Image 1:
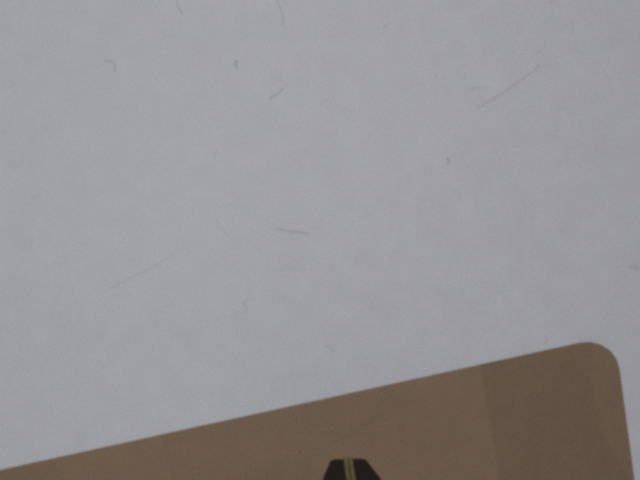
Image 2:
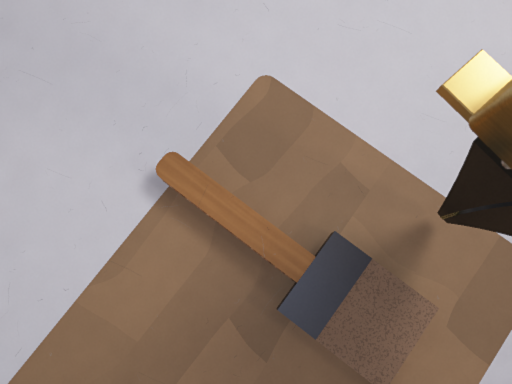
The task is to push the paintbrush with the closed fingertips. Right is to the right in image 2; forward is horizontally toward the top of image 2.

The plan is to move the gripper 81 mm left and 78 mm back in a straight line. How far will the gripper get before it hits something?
About 45 mm
